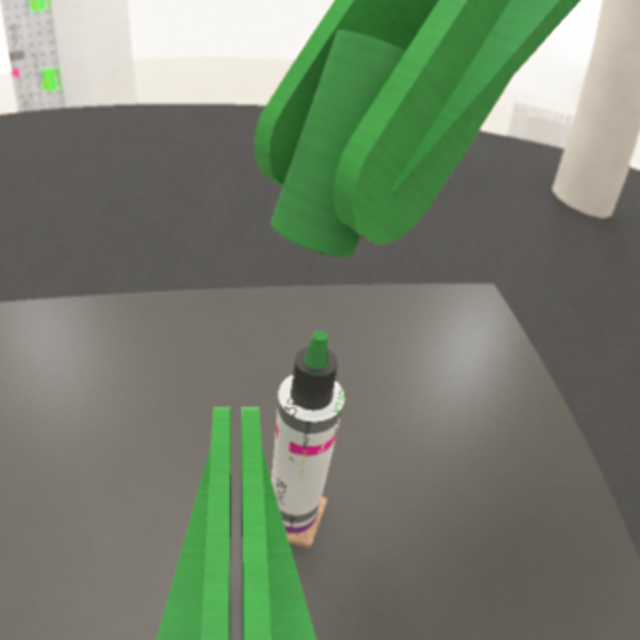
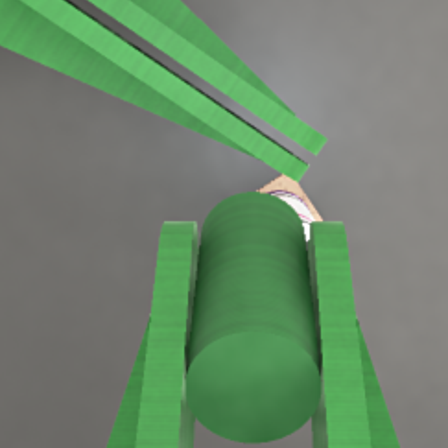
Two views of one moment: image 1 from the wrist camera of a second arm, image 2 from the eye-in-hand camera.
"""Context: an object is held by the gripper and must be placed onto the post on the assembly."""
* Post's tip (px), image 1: (320, 335)
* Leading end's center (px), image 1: (312, 237)
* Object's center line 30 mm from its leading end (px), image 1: (374, 73)
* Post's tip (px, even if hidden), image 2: (295, 282)
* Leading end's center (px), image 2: (253, 238)
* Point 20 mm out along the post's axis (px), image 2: (302, 306)
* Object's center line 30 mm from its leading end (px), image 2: (253, 363)
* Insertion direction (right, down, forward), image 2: [-0.01, -0.04, 1.00]
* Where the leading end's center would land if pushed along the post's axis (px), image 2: (251, 209)
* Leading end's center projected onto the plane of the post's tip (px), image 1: (297, 379)
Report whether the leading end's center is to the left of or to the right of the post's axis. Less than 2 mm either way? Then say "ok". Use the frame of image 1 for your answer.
Left
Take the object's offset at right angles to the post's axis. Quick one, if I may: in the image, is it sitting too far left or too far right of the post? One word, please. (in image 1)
left
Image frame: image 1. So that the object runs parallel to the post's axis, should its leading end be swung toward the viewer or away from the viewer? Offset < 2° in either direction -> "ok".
Away
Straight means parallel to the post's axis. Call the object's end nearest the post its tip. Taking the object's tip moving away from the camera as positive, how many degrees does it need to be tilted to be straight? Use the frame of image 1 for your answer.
15°
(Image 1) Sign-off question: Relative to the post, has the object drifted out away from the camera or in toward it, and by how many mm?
In toward the camera, 15.3 mm
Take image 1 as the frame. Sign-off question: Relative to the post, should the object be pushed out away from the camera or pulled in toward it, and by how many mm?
Out away from the camera, 15.3 mm
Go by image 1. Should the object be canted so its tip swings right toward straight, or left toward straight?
Right
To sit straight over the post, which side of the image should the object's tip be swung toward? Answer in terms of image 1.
Right
